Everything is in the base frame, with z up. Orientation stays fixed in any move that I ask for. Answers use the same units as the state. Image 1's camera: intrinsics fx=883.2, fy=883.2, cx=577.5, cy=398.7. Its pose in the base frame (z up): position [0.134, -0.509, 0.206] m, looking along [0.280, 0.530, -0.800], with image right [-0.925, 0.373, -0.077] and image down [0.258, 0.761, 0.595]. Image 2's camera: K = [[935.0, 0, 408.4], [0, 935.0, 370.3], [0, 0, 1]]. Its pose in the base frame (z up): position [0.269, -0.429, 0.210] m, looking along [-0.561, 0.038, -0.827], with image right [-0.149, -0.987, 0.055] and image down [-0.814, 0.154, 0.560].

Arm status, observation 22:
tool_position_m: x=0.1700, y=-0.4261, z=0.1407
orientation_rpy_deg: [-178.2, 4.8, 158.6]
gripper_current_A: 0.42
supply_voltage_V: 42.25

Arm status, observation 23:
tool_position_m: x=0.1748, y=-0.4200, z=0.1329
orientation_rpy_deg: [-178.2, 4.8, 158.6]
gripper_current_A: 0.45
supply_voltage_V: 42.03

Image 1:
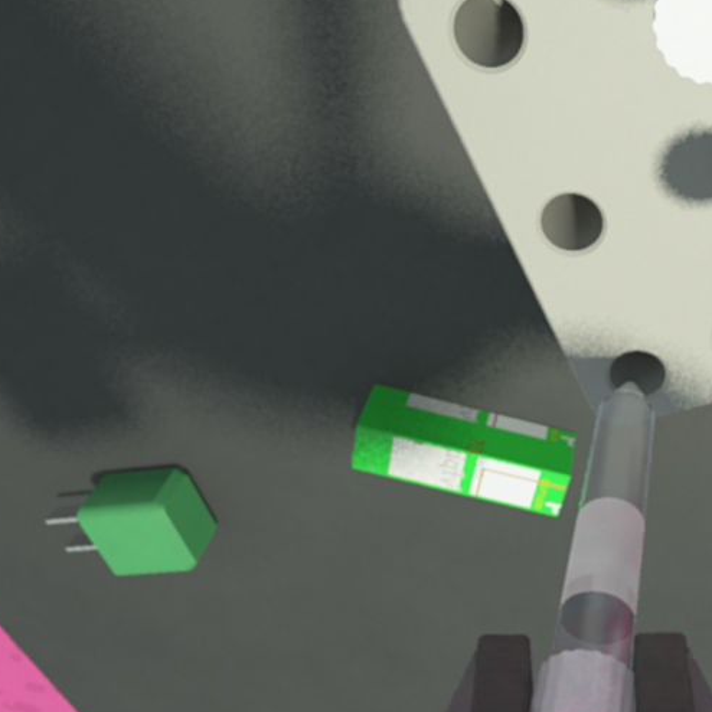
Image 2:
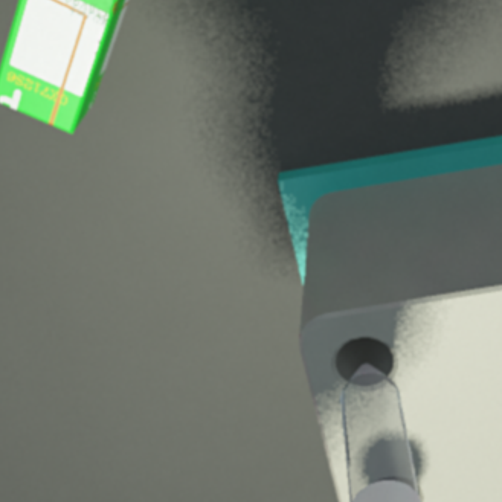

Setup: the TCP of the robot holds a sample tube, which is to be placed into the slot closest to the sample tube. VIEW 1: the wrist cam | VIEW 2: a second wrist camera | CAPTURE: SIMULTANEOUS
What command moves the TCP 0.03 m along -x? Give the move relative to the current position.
x=-0.0300, y=0.0000, z=0.0000
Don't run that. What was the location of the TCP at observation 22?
x=0.1700, y=-0.4261, z=0.1407
